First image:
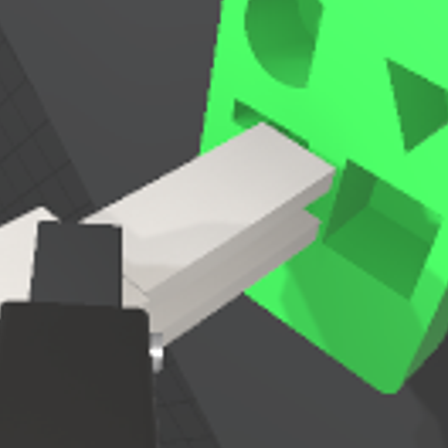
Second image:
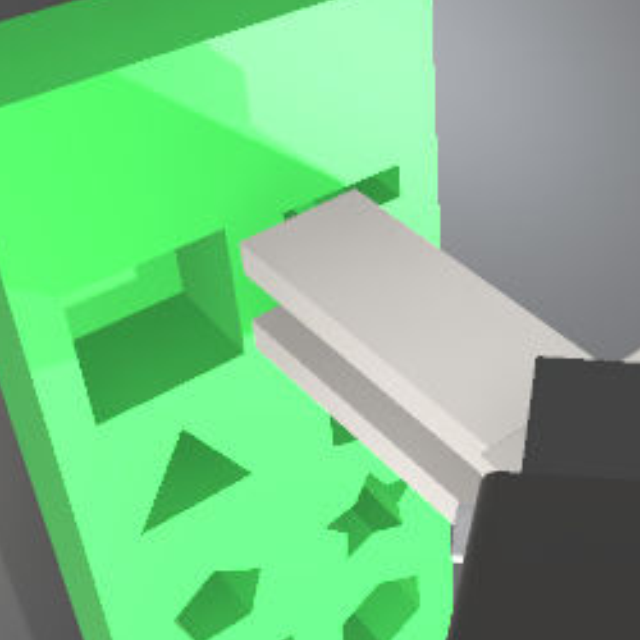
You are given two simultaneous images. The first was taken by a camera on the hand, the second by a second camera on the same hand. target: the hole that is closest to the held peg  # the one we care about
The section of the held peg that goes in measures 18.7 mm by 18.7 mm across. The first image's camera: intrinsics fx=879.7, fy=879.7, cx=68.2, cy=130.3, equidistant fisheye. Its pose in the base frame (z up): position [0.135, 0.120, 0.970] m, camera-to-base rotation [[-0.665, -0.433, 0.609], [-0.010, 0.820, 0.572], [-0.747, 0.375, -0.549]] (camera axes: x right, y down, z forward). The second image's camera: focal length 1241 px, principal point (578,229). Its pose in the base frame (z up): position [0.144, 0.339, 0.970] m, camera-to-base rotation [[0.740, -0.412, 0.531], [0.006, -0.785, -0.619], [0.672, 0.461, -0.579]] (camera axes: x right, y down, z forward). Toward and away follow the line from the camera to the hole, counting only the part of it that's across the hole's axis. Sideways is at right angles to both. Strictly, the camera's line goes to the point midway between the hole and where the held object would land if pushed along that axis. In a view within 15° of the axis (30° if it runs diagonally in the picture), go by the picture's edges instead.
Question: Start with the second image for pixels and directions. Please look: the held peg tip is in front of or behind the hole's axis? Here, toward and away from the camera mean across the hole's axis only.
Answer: in front
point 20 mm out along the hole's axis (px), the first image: (200,198)
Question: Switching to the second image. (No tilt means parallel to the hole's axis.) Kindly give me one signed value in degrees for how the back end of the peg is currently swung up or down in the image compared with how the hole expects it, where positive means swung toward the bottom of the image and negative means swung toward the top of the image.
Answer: -1.9°
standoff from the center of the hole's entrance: 1.7 mm
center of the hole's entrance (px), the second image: (347,242)
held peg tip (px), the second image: (305,268)
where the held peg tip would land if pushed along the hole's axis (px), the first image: (294,178)
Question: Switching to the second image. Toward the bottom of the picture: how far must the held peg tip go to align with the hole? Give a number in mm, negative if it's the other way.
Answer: -6.7
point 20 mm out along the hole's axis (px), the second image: (430,311)
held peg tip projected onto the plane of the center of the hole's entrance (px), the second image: (299,262)
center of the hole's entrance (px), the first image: (263,157)
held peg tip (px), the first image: (289,181)
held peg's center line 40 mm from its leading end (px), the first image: (145,271)
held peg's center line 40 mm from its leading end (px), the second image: (494,419)
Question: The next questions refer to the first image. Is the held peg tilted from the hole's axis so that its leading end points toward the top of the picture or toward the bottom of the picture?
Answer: down
